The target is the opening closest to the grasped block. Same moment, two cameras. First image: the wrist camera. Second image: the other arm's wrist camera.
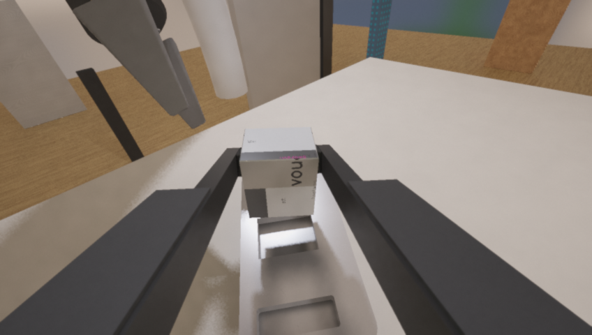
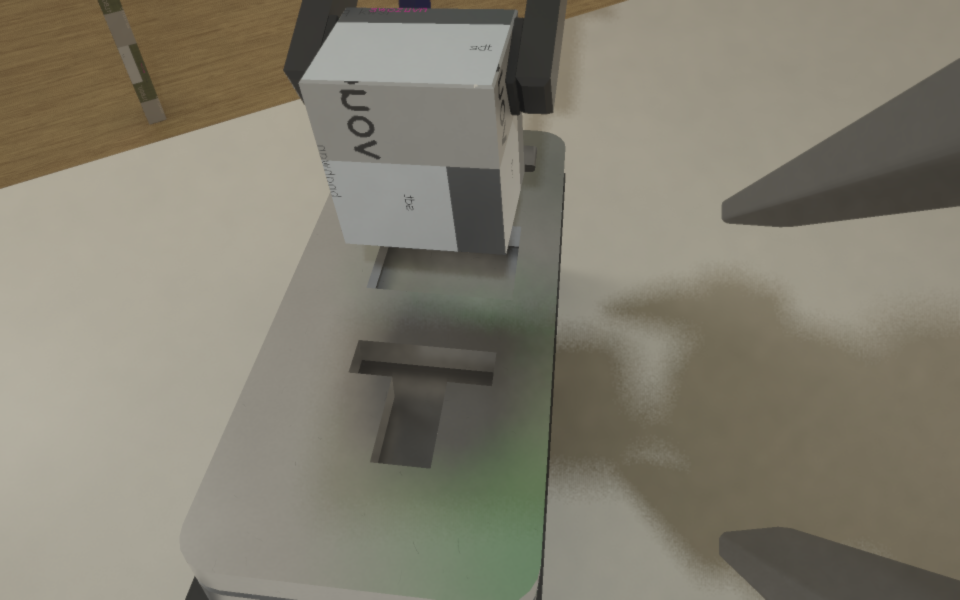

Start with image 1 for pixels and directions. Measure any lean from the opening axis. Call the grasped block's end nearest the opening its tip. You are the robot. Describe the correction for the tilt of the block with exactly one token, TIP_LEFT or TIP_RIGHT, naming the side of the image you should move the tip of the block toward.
TIP_RIGHT
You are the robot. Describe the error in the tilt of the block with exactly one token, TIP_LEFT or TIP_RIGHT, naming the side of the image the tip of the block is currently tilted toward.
TIP_LEFT
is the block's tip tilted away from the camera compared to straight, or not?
no
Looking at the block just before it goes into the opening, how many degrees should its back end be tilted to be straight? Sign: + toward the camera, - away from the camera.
+4°
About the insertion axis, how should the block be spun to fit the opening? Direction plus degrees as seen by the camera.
CCW 4°
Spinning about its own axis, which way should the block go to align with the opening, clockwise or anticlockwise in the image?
It should go anticlockwise.
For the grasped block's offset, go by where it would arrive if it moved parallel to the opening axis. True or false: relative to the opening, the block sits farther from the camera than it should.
True
